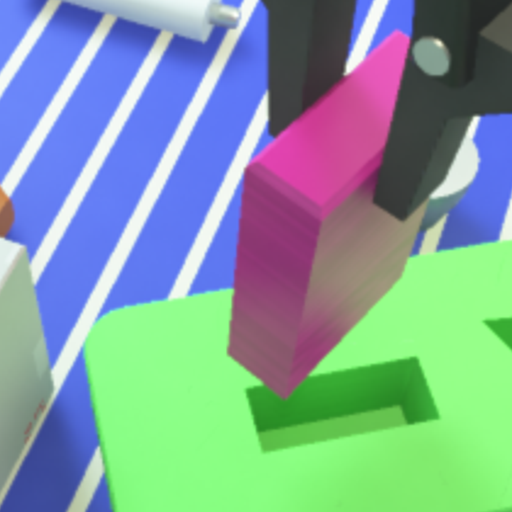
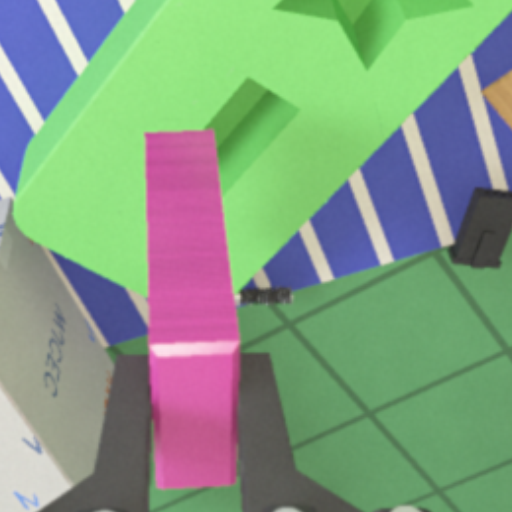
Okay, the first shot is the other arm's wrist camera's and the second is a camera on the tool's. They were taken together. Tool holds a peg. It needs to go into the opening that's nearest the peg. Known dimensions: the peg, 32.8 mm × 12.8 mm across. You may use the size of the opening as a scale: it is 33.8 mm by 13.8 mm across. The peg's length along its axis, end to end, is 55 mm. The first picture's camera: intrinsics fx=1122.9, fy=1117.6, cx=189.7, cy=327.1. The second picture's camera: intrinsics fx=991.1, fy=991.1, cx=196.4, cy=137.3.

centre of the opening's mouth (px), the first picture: (341, 403)
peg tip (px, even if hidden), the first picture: (315, 318)
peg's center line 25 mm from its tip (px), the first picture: (333, 239)
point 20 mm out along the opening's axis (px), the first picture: (355, 347)
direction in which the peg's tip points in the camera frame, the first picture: [-0.02, 0.49, 0.87]
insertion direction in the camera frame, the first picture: [0.00, 0.53, 0.85]
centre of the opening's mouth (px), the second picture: (225, 149)
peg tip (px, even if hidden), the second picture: (180, 196)
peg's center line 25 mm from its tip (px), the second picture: (186, 286)
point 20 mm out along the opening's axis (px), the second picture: (229, 208)
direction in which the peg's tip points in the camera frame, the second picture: [-0.06, -0.58, 0.81]
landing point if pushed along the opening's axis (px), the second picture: (180, 145)
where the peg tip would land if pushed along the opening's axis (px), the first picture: (306, 369)
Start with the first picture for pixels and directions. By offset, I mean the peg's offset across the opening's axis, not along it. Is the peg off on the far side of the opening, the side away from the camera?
Yes
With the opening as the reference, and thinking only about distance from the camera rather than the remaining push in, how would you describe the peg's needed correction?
Closer to the camera
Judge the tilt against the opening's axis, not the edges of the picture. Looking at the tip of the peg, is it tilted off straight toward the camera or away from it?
Away
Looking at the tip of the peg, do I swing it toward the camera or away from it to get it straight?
Toward
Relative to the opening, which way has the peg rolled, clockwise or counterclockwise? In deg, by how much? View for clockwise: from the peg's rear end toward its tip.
36° counterclockwise
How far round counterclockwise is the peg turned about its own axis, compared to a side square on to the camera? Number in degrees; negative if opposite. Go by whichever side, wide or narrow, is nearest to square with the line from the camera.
-28
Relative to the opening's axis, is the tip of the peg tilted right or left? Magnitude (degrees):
1° left
